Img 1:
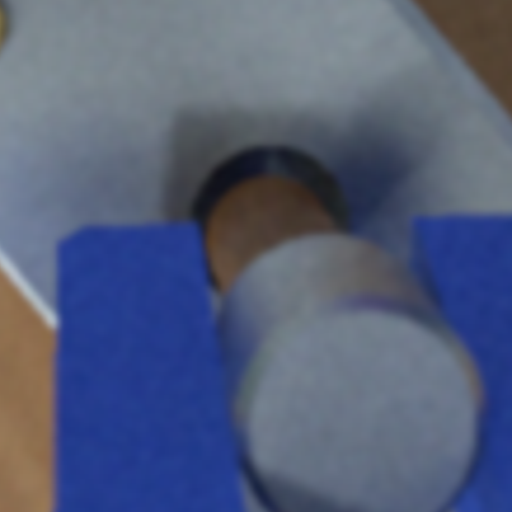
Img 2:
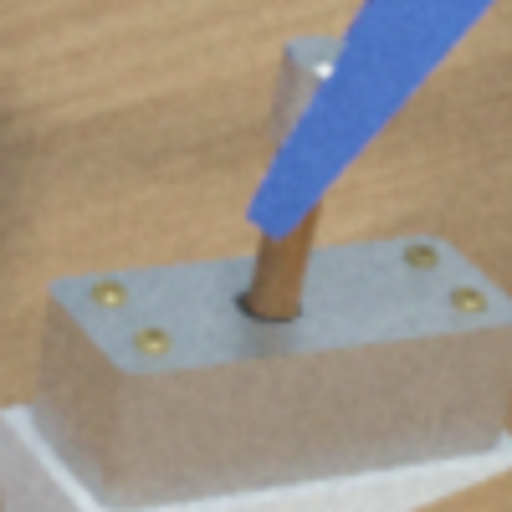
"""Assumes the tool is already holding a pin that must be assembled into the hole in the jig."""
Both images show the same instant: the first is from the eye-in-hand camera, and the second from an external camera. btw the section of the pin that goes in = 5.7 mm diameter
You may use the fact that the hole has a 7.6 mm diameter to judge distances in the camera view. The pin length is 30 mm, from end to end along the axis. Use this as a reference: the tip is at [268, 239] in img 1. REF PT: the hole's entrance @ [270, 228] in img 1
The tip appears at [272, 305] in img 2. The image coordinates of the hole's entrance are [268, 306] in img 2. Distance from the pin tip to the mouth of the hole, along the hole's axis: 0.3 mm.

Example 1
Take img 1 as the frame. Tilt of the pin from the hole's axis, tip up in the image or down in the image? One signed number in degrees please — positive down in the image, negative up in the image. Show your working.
Tip at [268, 239]
30 mm back along its center line: [361, 424]
If it were straight, that would be at [361, 383]
The difference has a component of 41.1 px down in the image
At about 28.97 px/mm, that's 41.1 / 28.97 = 1.4 mm
Its rear end leans asin(1.4 / 30) = 3° that way, so its tip points up in the image
Answer: -3

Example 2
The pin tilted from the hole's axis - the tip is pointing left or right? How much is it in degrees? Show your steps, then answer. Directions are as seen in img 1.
Tip at [268, 239]
30 mm back along its center line: [361, 424]
If it were straight, that would be at [361, 383]
The difference has a component of 0.2 px right
At about 27.85 px/mm, that's 0.2 / 27.85 = 0.0 mm
Its rear end leans asin(0.0 / 30) = 0° that way
Answer: 0°

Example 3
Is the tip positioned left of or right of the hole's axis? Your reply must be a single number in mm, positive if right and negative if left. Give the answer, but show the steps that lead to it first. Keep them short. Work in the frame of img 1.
Tip at [268, 239], hole at [270, 228]
Gap along the axis ≈ 0.3 mm
Pushed straight in, it lands at [268, 238]
Its miss has a component of 1.9 px left
Scale that way ≈ 21.51 px/mm
Offset = 1.9 / 21.51 = 0.1 mm
Answer: -0.1

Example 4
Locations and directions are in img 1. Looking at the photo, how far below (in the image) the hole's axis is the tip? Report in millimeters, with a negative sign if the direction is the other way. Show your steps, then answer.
Tip at [268, 239], hole at [270, 228]
Gap along the axis ≈ 0.3 mm
Pushed straight in, it lands at [268, 238]
Its miss has a component of 9.9 px down in the image
Scale that way ≈ 22.17 px/mm
Offset = 9.9 / 22.17 = 0.4 mm
Answer: 0.4

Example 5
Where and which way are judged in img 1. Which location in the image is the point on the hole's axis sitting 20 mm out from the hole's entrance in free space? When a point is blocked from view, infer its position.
[326, 313]

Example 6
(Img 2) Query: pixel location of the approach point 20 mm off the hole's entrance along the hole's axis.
[295, 139]

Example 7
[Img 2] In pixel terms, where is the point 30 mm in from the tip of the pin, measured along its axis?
[327, 54]

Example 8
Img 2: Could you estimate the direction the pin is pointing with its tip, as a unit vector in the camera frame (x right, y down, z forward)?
[-0.23, 0.86, 0.45]

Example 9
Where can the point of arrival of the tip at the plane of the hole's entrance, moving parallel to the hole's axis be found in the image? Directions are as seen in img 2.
[272, 307]

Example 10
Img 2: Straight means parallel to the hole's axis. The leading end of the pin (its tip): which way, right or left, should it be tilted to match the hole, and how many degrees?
Right, 3°

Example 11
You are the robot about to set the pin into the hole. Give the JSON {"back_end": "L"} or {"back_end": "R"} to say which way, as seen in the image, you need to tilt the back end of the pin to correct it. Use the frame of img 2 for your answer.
{"back_end": "L"}

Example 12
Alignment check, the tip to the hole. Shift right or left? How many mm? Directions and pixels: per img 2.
Left, 0.4 mm
